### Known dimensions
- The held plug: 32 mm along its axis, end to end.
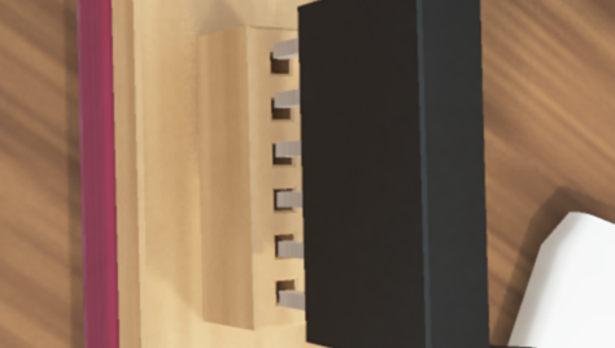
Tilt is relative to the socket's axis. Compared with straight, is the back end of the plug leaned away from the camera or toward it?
Toward the camera

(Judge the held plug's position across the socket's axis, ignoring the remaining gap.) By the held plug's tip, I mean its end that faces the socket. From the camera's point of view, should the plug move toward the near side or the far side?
Toward the far side.

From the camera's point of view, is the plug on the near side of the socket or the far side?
The near side.

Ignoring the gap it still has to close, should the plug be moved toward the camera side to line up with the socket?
No
